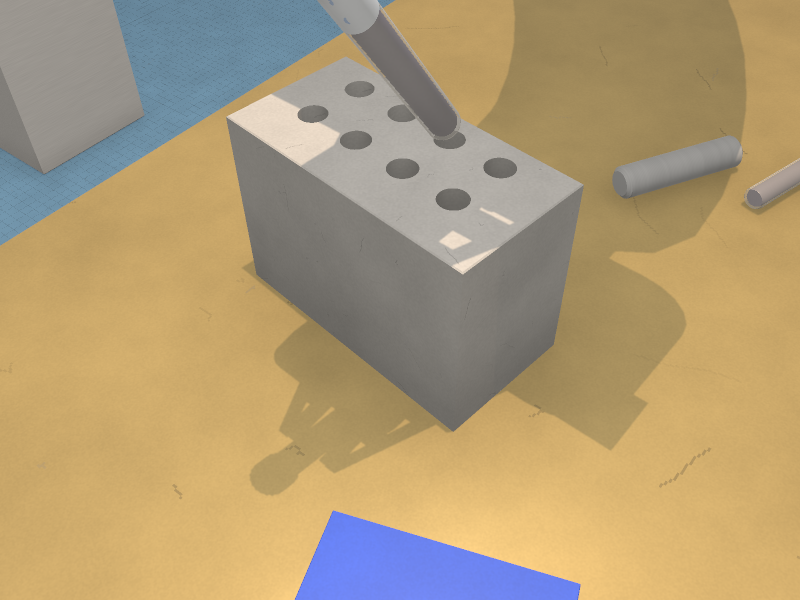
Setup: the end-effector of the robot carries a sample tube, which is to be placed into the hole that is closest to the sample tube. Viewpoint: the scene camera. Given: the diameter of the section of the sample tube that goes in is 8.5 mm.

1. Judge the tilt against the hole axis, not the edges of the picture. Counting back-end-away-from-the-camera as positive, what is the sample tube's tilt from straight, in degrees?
-29 degrees
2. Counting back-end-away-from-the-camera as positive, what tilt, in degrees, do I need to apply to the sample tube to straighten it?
29 degrees
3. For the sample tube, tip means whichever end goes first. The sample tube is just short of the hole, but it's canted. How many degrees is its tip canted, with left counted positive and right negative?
-21°
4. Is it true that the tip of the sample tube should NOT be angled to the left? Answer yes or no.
no
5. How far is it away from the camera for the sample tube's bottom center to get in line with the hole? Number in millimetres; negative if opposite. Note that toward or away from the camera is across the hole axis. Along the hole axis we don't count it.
0
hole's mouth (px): [453, 199]
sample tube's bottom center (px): [445, 125]
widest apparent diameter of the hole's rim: 35 px
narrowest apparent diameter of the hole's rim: 22 px
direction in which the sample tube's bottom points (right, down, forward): [0.40, 0.26, 0.88]
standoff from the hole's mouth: 23 mm
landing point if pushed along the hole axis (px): [442, 199]
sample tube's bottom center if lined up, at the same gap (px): [456, 124]
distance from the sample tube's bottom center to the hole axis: 3 mm
